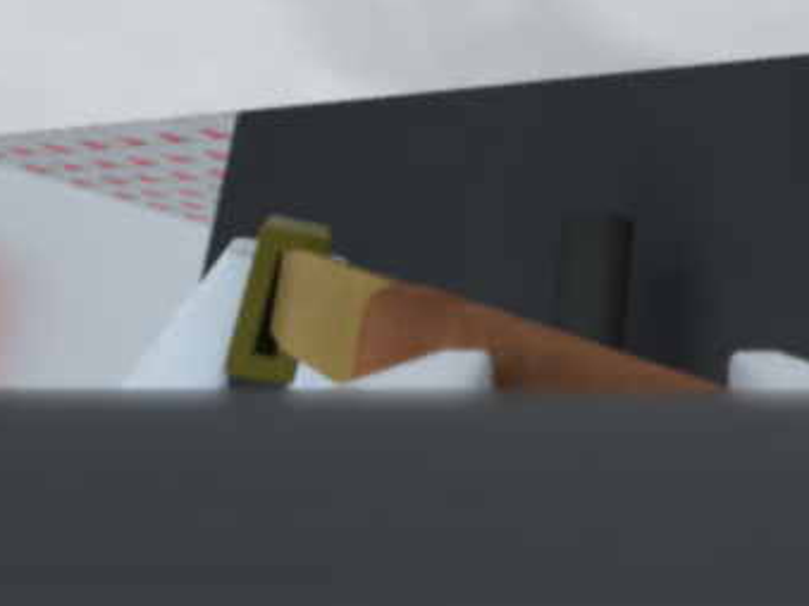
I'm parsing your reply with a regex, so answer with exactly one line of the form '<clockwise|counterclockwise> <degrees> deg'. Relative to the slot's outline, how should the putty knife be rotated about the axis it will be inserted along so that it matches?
clockwise 5 deg

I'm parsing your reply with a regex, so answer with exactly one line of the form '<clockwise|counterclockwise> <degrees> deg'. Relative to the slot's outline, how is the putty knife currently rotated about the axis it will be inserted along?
counterclockwise 5 deg

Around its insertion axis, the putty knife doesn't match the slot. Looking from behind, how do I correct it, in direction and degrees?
Clockwise by 5°

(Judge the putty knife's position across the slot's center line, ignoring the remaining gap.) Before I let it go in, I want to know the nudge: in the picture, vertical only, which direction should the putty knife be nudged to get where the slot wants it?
Down

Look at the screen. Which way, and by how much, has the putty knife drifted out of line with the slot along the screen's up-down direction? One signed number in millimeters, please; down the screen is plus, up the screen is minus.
-3 mm

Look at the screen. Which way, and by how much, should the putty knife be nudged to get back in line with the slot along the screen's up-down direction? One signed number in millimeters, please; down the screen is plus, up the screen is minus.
+3 mm

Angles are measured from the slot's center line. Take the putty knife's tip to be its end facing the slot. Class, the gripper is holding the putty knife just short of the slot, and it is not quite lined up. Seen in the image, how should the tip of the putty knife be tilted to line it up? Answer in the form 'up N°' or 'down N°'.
down 3°

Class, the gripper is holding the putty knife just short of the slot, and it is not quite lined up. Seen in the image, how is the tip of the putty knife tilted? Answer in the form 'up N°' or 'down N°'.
up 3°

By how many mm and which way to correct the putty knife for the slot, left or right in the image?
1 mm left

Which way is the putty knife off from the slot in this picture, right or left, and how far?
Right, 1 mm

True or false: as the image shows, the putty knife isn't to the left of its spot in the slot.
True

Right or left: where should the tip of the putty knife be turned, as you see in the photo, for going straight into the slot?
right

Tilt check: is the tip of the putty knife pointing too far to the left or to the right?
left

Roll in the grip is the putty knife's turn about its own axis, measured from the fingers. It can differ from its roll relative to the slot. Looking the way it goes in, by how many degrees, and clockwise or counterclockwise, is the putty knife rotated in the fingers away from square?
It's rotated 10° clockwise away from square.

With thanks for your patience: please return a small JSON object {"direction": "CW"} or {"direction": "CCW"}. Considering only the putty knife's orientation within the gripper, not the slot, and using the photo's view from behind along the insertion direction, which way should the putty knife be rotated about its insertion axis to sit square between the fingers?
{"direction": "CCW"}
